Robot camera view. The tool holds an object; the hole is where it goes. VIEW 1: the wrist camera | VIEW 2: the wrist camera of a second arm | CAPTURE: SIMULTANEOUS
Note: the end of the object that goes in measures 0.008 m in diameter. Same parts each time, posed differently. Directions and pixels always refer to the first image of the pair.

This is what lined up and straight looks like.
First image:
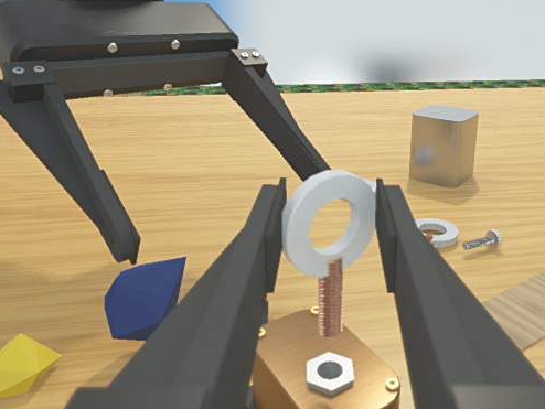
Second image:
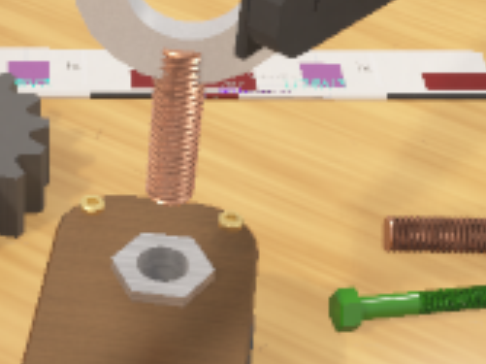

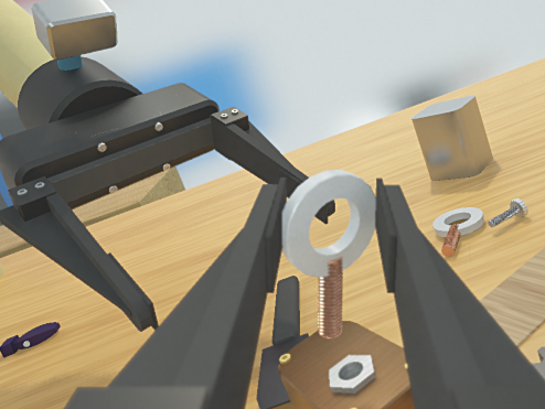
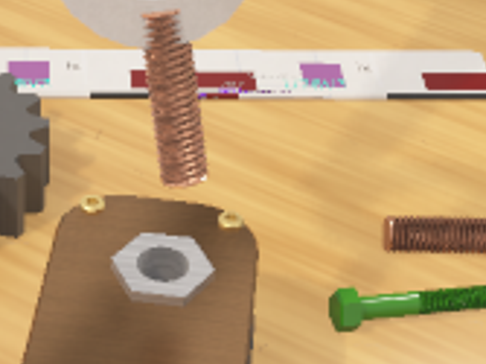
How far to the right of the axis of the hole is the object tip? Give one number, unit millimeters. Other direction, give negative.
-1.6

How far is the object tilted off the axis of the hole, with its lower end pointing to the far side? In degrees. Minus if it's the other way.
10

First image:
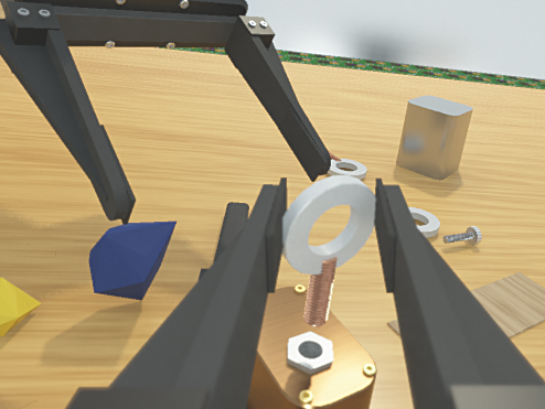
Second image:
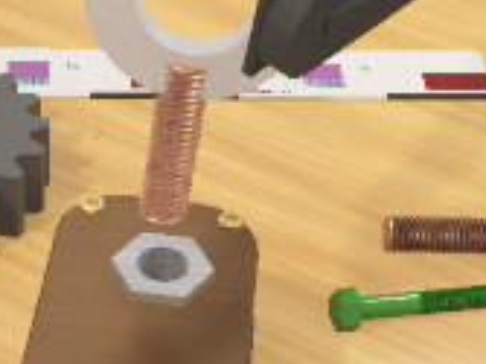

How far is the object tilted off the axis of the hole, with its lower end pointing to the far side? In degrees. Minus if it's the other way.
6

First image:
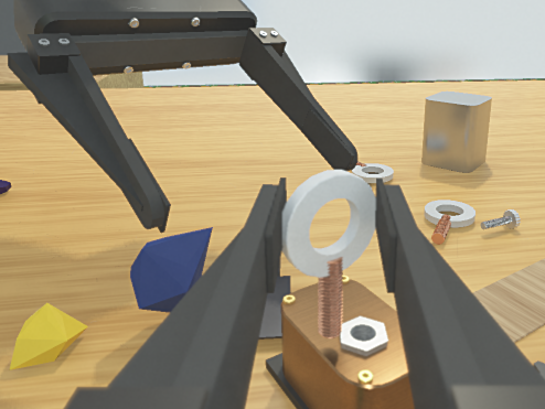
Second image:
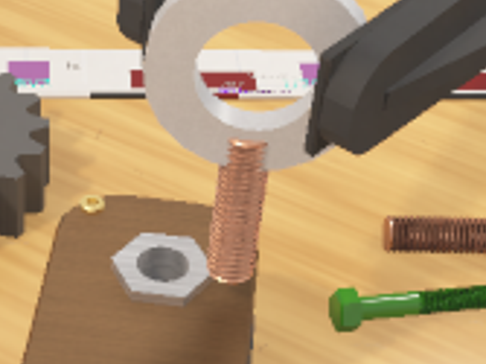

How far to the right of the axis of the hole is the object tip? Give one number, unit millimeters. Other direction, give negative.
-10.9

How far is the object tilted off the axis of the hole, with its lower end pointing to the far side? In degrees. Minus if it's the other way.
0
